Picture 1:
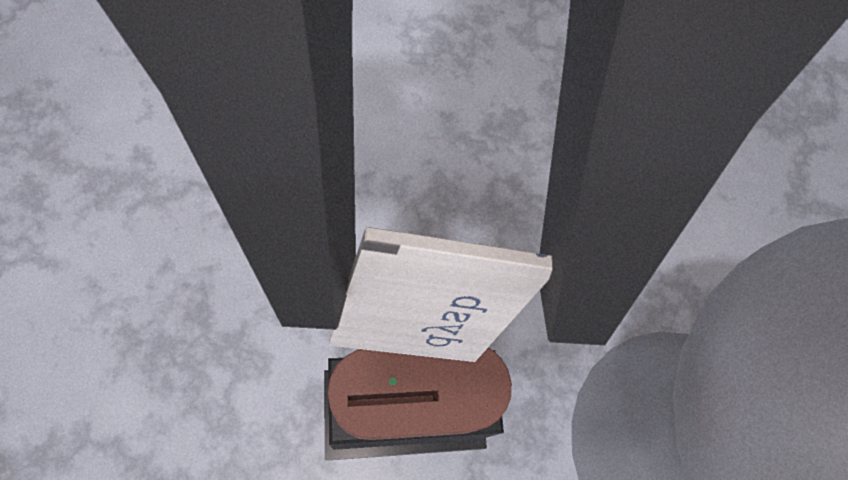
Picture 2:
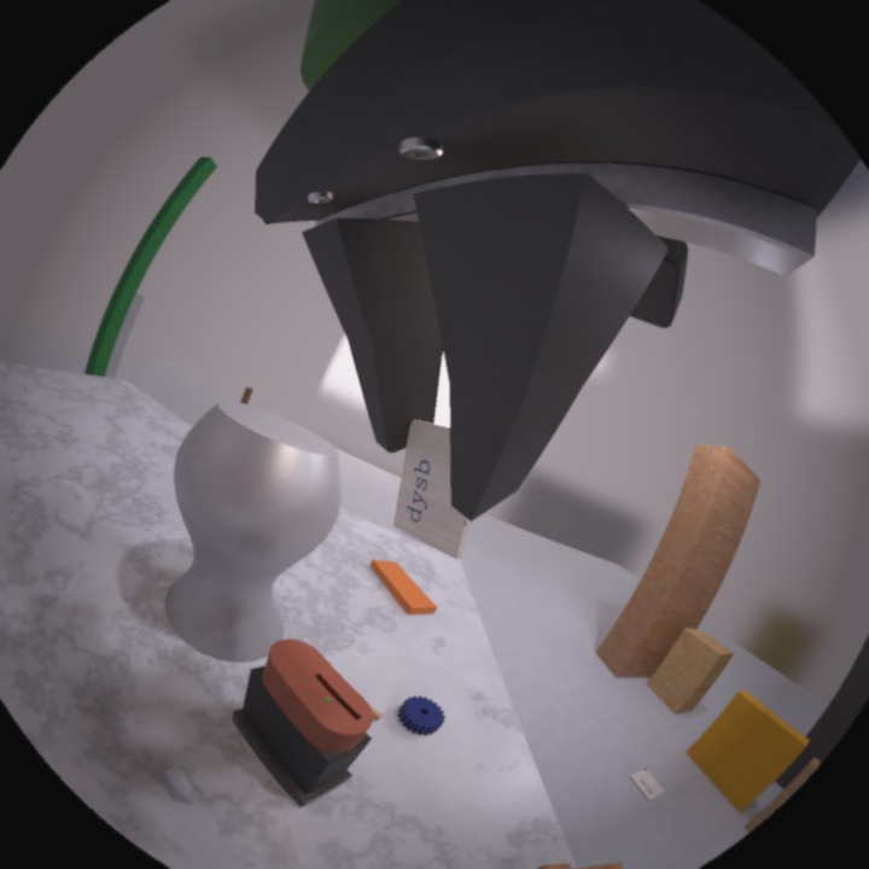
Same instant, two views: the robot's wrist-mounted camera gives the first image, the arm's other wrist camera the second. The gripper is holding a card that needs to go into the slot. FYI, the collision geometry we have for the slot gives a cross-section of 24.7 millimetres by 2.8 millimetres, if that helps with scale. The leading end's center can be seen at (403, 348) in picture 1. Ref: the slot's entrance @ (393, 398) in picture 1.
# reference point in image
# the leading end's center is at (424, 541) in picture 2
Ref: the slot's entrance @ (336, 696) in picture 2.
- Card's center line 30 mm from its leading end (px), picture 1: (459, 256)
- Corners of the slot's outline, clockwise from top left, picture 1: (347, 395), (438, 390), (438, 400), (347, 406)
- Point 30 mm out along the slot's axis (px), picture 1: (401, 383)
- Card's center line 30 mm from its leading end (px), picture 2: (445, 434)
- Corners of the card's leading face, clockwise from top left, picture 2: (393, 526), (398, 525), (461, 558), (456, 560)
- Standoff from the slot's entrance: 75 mm
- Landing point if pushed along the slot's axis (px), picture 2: (341, 701)
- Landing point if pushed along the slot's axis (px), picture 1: (383, 398)
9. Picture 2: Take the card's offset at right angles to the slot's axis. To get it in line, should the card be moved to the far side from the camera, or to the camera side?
To the far side from the camera, 1 mm.
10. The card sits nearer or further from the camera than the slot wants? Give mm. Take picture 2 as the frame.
Nearer, 1 mm.
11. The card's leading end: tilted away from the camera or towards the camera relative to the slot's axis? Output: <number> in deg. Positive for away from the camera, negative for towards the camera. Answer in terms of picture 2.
5
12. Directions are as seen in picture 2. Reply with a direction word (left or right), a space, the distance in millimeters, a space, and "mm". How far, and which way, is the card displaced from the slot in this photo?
right 2 mm
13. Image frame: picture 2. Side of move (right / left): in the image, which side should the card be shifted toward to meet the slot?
Left
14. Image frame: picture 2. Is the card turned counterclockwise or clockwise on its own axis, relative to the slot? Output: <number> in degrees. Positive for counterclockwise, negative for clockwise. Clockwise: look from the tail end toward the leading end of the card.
-7
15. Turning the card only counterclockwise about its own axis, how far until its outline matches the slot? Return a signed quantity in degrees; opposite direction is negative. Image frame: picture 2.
7
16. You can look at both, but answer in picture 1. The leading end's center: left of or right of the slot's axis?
Left
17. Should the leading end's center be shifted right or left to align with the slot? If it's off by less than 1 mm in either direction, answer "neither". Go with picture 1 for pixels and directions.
Right
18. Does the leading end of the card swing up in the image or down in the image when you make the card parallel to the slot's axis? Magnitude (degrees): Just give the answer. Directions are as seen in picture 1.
Up, 11 degrees
